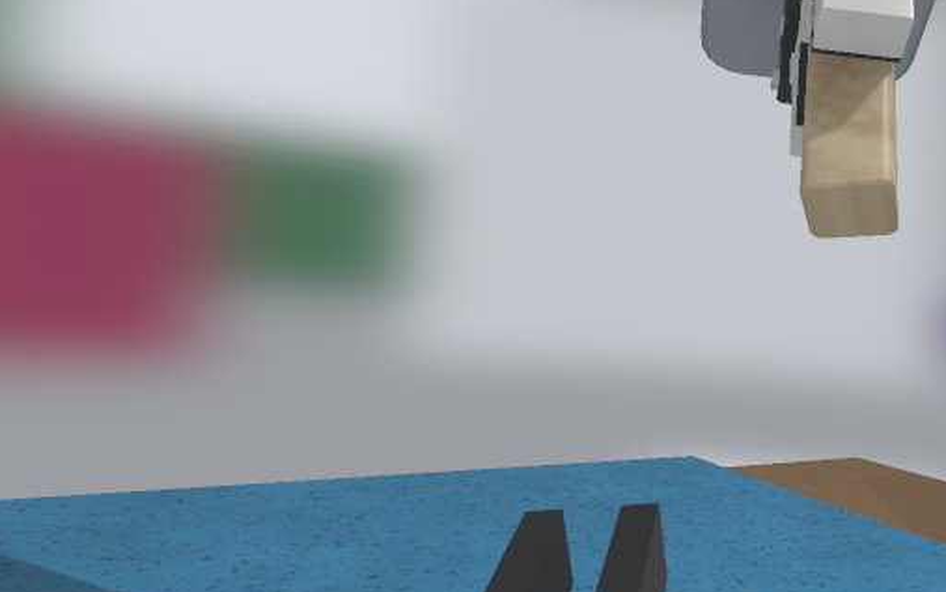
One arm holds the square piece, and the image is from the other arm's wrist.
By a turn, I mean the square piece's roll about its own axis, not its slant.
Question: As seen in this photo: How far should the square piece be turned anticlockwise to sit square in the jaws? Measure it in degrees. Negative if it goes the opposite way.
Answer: -18
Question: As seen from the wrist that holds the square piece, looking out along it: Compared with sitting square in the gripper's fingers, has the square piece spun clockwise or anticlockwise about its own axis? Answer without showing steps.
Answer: clockwise
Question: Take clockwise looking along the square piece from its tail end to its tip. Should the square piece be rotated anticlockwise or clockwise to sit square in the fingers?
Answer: anticlockwise
